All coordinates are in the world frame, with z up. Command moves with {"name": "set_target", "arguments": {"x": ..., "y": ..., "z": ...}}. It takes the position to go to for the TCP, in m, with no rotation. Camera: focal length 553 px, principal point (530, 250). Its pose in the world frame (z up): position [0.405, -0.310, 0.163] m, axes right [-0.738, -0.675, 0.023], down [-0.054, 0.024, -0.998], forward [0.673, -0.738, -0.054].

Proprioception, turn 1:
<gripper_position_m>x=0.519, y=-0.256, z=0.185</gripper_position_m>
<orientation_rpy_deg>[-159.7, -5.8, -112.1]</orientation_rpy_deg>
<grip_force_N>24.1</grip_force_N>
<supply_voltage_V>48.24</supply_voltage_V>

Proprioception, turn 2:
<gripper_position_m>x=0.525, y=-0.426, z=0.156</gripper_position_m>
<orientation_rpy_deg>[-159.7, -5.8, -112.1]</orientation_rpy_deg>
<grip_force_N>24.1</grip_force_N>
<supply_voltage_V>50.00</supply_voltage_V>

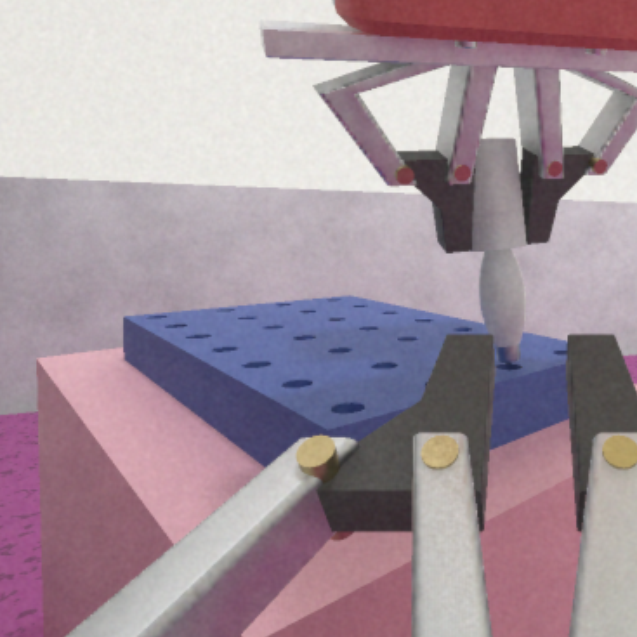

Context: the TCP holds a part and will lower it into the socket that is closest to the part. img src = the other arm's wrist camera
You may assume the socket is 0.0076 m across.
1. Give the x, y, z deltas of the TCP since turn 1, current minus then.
x=0.006, y=-0.170, z=-0.029

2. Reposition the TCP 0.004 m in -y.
{"name": "set_target", "arguments": {"x": 0.525, "y": -0.430, "z": 0.156}}
